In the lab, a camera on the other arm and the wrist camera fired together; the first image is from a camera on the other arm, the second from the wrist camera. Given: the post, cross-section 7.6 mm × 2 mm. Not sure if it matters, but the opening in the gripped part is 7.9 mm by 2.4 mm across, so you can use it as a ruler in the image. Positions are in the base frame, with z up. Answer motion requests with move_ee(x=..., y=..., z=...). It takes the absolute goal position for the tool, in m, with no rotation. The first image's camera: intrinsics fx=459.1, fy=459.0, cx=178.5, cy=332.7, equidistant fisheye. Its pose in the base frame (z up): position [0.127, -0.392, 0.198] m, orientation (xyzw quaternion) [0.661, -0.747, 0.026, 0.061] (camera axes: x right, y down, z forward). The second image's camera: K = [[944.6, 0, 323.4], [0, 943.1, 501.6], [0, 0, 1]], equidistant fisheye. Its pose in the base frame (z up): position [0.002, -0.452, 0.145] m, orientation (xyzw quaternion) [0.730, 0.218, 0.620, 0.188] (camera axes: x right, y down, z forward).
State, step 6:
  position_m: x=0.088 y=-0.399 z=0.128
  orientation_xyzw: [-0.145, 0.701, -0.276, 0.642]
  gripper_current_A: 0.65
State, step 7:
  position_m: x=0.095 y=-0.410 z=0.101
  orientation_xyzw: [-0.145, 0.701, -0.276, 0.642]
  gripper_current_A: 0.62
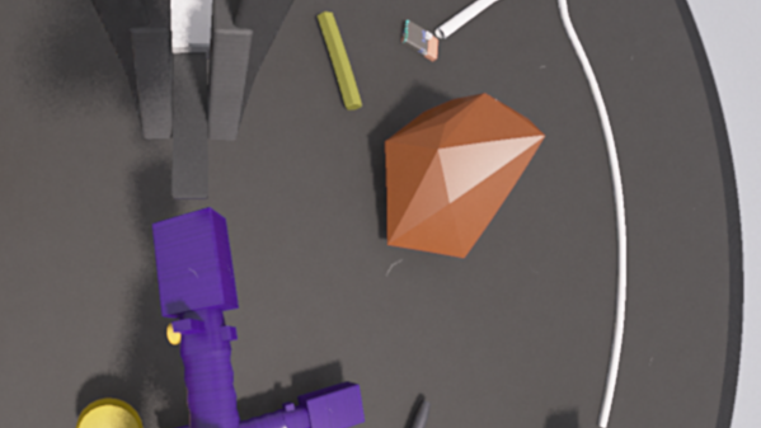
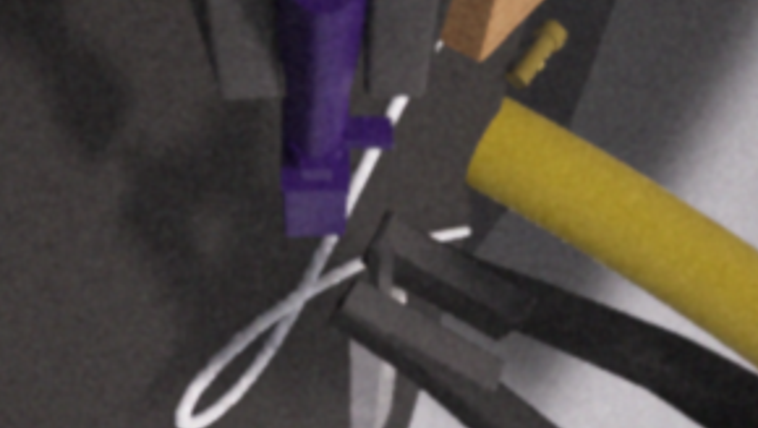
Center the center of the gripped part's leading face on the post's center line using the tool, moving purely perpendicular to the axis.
move_ee(x=0.096, y=-0.408, z=0.114)
